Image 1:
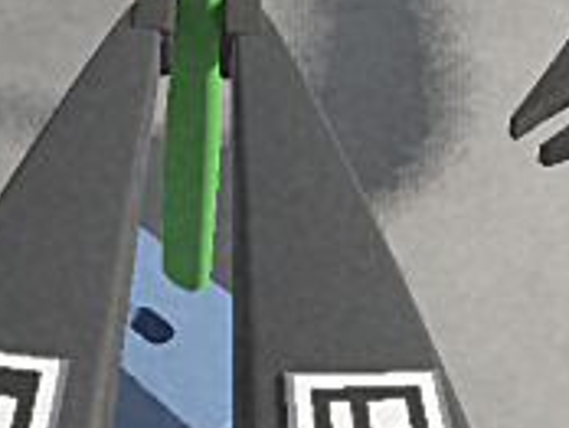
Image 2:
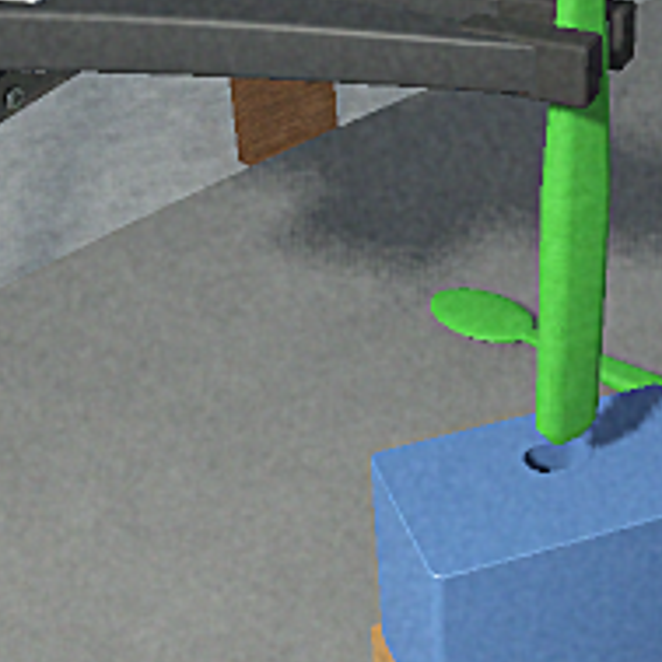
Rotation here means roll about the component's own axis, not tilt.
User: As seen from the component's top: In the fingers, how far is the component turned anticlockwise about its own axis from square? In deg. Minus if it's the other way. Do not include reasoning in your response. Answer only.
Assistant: -31

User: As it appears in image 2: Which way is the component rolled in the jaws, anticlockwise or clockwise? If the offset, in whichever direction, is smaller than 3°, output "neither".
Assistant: clockwise

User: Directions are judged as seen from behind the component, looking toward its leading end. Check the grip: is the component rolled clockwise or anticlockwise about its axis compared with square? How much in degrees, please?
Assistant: clockwise, 31°

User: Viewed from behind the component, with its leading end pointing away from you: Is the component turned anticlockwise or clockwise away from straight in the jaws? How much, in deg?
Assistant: clockwise, 31°
